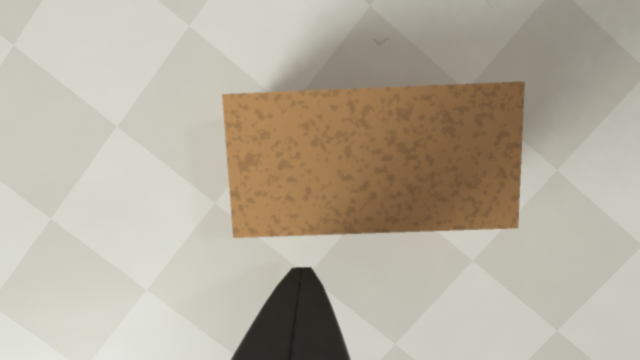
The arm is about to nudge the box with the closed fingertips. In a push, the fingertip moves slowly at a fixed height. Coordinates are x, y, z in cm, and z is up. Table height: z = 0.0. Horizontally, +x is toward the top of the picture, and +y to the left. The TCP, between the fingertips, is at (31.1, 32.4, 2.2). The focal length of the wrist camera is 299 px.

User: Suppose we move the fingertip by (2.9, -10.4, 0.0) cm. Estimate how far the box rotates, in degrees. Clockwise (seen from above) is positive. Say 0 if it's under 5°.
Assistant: 0

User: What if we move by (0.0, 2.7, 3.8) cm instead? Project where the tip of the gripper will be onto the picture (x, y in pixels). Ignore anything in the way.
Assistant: (195, 331)

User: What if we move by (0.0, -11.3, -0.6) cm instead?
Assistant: (575, 267)

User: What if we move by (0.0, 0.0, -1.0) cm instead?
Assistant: (303, 262)

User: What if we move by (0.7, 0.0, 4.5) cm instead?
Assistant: (289, 324)
